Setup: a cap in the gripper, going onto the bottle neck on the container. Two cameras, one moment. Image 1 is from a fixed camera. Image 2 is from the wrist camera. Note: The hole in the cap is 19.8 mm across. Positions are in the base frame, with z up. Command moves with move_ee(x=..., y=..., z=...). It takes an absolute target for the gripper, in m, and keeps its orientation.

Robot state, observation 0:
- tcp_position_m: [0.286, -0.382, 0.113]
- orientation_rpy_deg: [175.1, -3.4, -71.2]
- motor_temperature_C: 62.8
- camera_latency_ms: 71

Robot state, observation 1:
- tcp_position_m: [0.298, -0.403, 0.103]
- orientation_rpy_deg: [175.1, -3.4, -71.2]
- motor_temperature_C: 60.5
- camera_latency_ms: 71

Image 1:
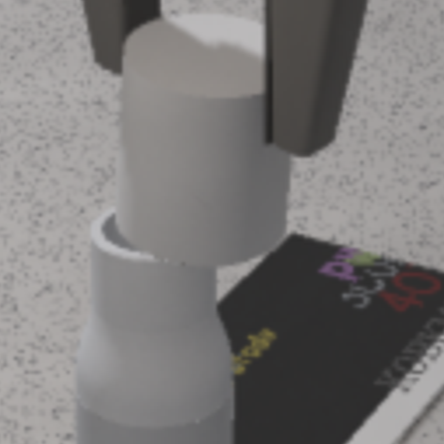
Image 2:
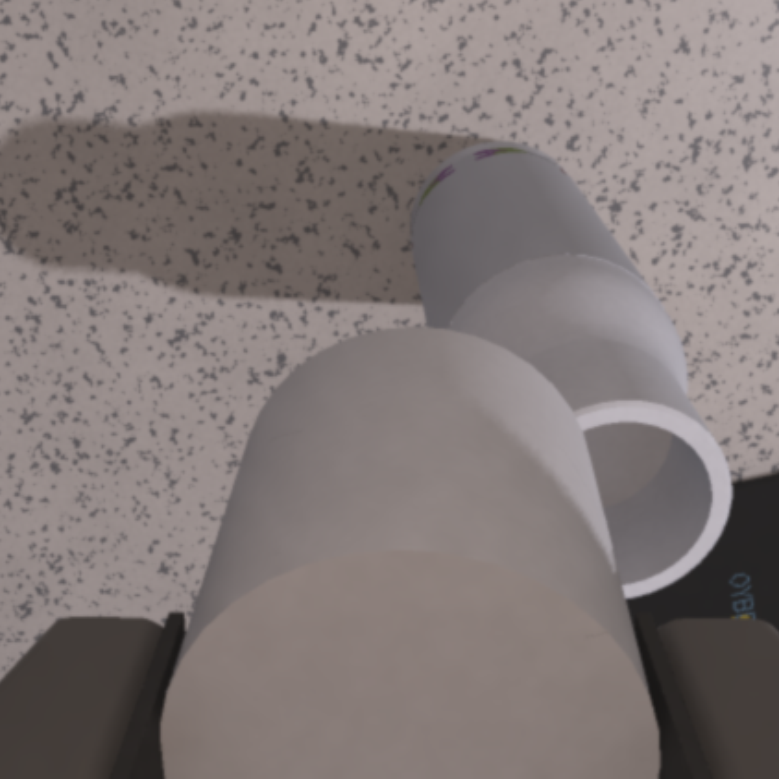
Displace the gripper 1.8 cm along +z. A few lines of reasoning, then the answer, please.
Now at [0.298, -0.403, 0.103]
Move by [0.000, 0.000, 0.018]
x: 0.298 + 0.000 = 0.298
y: -0.403 + 0.000 = -0.403
z: 0.103 + 0.018 = 0.121
Answer: move_ee(x=0.298, y=-0.403, z=0.121)
